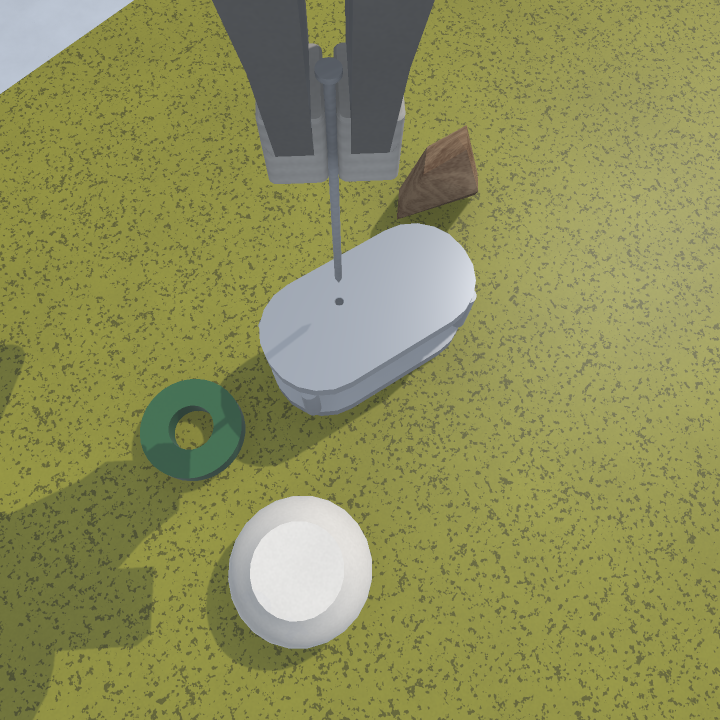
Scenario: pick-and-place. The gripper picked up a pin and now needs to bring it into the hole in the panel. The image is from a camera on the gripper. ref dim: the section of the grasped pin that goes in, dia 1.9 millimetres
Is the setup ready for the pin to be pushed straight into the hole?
Yes. It's lined up and straight, so guide it straight in.

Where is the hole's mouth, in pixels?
(339, 301)

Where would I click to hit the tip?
(338, 282)

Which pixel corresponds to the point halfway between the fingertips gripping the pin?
(332, 146)

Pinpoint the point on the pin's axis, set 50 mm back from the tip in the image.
(332, 155)

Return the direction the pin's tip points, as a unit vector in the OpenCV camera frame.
[-0.01, 0.32, 0.95]

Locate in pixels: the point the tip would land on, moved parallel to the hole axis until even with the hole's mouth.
(339, 302)

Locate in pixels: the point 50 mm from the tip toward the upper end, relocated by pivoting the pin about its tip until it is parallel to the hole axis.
(332, 155)
